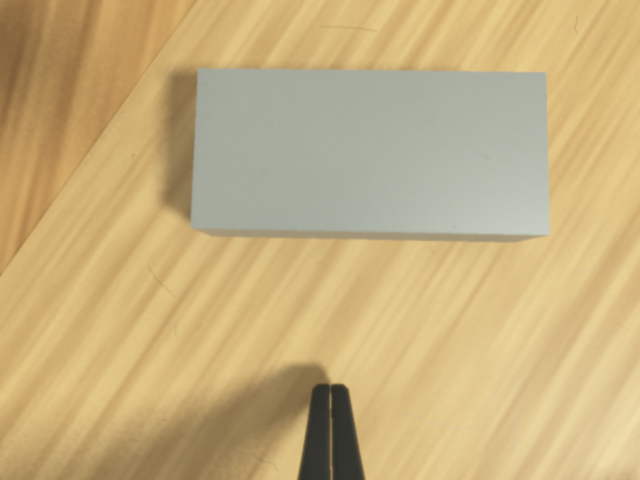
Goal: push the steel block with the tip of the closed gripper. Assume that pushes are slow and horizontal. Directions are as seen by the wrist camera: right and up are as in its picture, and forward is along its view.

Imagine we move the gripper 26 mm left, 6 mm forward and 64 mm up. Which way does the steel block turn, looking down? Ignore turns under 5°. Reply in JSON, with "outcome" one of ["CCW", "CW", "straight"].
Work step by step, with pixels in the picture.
The push goes from (330, 391) to (222, 110).
In the picture, it goes mostly up.
The center of mass is at (366, 161). Projected to the push's height, it's at (364, 165).
The push's line passes left of the center of mass.
Pushing up, left of the center of mass, turns it clockwise.
Answer: {"outcome": "CW"}
